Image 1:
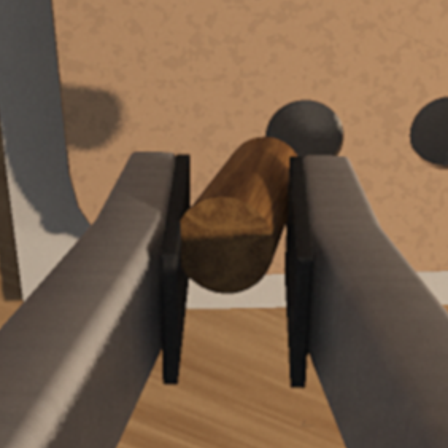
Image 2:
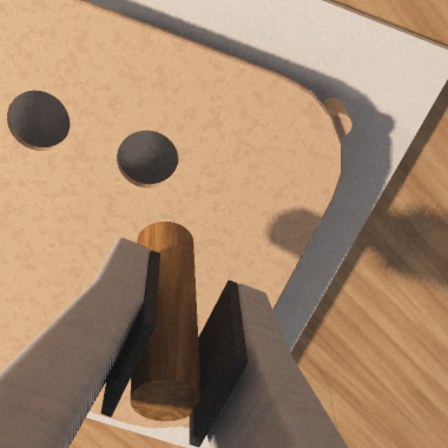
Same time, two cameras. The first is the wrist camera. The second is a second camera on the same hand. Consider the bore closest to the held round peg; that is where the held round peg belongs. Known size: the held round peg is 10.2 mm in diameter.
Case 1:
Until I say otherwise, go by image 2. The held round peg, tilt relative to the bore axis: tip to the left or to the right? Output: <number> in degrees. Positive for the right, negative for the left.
-5
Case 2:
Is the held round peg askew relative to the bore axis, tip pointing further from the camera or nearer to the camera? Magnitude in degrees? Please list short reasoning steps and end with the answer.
If it were straight, the held round peg would be seen about 30° from end-on
It's seen about 42° from end-on
Its rear end leans 42 - 30 = 12° further from the camera, so its tip points nearer to the camera
Answer: Nearer, 12 degrees
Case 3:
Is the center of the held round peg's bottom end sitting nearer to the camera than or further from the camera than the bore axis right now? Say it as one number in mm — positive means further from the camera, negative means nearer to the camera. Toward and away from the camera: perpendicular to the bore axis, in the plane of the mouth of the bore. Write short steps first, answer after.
Image 2: tip at (165, 243), bore at (147, 159)
Image 1: tip at (264, 173), bore at (304, 137)
Let g be the gap along the axis, d the offset away from image 2's camera, and s the offset to the right in image 2
s ≈ 5.8 mm
In image 2 it looks 13.8 mm out along the axis: 0.4 g + 0.92 d - 0.05 s = 13.8
In image 1 it looks 4.1 mm out along the axis: 0.36 g - 0.93 d + 0.06 s = 4.1
Solving: g = 23.5 mm, d = 5.1 mm
Answer: 5.1
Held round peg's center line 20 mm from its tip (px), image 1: (243, 211)
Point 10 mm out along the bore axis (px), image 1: (307, 161)
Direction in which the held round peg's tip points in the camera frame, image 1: [0.16, -0.18, 0.97]
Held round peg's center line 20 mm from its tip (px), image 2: (165, 328)
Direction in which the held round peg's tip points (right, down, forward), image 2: [0.00, -0.68, 0.74]
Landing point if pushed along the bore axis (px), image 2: (171, 187)
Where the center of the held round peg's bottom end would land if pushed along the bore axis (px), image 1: (262, 114)
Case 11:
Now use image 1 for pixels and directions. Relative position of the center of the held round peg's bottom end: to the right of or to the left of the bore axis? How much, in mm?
Left, 6.3 mm
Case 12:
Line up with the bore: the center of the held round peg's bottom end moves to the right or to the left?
Right
